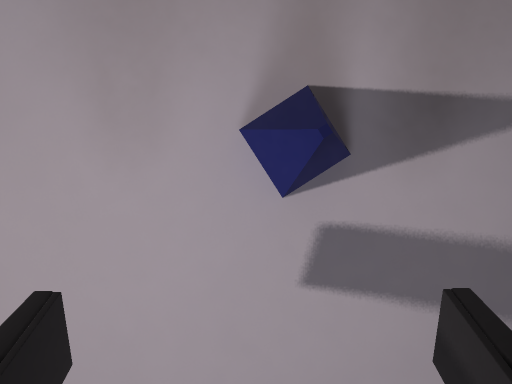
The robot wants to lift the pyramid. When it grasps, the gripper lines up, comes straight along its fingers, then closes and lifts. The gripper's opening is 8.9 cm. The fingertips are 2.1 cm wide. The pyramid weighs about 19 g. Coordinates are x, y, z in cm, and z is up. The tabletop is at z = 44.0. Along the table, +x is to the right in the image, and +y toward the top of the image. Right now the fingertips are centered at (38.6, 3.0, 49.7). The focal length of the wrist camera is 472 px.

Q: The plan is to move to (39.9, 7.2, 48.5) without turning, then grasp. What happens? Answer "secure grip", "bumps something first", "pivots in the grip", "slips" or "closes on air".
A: secure grip
